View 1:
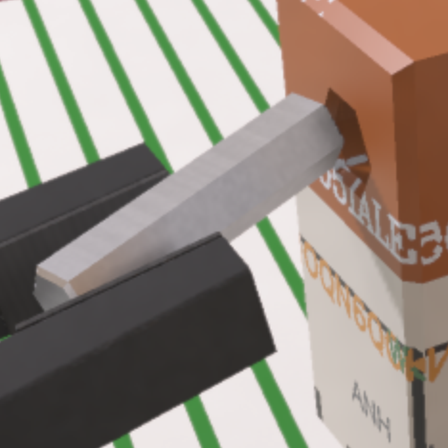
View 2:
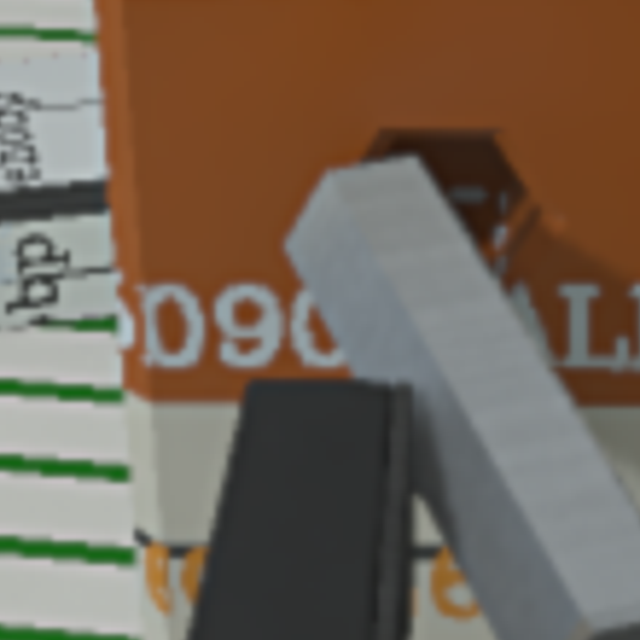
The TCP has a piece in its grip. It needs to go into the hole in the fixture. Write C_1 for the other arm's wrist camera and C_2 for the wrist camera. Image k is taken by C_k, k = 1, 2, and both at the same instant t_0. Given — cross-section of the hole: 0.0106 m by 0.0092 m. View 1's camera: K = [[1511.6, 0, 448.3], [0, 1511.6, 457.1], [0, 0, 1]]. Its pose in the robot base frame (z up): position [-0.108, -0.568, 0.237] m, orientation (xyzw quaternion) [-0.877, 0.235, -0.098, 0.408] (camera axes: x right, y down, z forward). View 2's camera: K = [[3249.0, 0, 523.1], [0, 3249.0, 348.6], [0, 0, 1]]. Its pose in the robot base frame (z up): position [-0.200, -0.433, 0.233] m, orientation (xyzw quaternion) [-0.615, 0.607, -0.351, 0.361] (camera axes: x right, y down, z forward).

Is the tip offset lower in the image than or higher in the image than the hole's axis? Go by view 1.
higher

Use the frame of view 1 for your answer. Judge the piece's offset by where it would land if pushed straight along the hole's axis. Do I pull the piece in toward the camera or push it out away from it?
Pull it in toward the camera, 3.2 mm.

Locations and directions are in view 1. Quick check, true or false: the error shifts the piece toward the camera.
False

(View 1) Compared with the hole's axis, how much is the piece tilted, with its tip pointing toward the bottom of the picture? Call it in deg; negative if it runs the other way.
-15.7

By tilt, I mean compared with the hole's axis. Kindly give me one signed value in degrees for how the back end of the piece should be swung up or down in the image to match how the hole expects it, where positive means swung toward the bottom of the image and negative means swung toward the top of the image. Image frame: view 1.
-15.7°

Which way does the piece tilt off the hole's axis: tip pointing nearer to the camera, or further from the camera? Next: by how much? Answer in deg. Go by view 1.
further, 15.4°

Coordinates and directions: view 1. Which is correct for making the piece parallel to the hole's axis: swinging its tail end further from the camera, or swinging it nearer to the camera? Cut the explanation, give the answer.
further
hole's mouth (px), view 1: (345, 144)
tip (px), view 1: (316, 127)
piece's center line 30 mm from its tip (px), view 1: (125, 262)
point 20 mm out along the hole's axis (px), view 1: (182, 190)
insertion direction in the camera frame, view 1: [0.87, -0.33, 0.36]
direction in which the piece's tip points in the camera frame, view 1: [0.63, -0.59, 0.51]
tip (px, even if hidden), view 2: (367, 225)
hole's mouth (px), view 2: (445, 222)
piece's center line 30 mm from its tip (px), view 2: (563, 560)
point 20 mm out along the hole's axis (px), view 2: (429, 411)
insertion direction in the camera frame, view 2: [0.02, -0.49, 0.87]
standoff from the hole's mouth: 0.0016 m
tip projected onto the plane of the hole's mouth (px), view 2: (369, 211)
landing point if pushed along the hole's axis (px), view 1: (329, 124)
